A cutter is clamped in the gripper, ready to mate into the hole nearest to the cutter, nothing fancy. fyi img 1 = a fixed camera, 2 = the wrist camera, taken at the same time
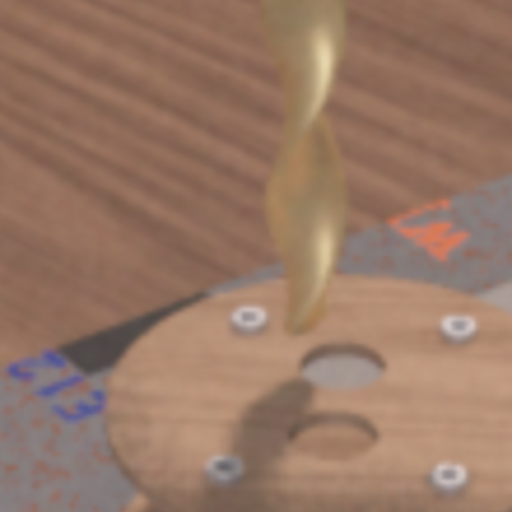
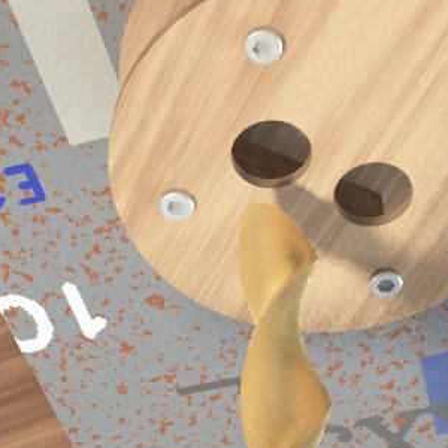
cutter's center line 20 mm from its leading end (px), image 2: (282, 339)
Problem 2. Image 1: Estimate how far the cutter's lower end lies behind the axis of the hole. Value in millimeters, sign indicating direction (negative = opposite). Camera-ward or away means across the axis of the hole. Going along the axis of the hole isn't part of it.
-2.1
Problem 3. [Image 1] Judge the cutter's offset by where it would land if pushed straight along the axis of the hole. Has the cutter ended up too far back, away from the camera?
No
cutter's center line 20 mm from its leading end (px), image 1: (304, 162)
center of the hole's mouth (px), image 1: (342, 365)
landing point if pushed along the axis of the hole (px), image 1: (306, 375)
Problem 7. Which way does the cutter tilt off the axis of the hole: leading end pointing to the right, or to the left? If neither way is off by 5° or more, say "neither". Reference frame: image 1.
neither
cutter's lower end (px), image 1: (306, 315)
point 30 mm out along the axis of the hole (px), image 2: (279, 319)
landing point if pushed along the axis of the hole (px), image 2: (274, 185)
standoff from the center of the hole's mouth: 8.2 mm
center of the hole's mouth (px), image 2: (271, 155)
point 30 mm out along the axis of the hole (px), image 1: (342, 138)
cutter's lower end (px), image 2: (276, 225)
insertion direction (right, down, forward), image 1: [-0.05, 0.80, 0.60]
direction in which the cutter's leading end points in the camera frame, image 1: [-0.05, 0.80, 0.60]
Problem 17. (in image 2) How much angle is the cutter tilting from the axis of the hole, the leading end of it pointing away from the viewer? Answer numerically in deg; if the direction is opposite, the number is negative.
0.0
